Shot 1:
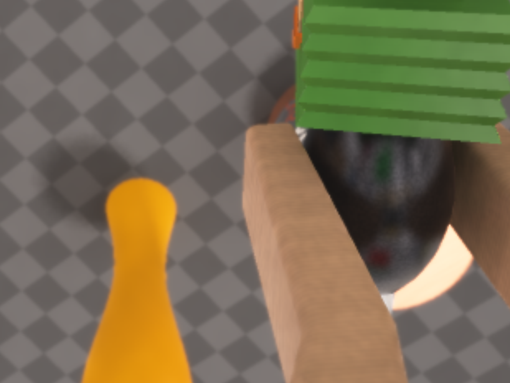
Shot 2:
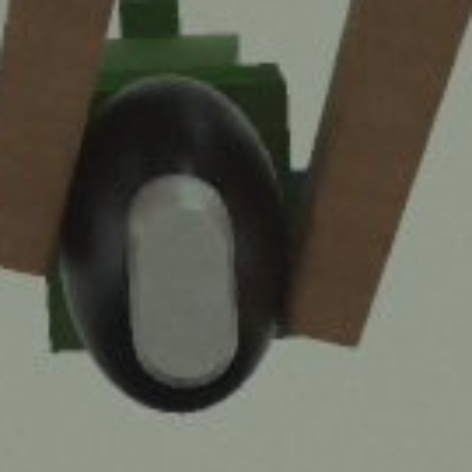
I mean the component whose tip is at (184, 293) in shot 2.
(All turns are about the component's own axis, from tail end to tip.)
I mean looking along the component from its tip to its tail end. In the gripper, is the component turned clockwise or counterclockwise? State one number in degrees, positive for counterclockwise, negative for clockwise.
+17
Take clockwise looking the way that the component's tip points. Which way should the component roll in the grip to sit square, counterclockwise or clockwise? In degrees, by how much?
Counterclockwise, 17°
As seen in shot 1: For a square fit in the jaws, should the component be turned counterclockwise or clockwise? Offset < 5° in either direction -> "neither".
Counterclockwise
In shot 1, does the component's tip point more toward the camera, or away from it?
Away
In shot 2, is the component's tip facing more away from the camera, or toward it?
Toward
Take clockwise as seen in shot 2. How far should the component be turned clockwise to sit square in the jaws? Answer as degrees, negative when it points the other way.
+17
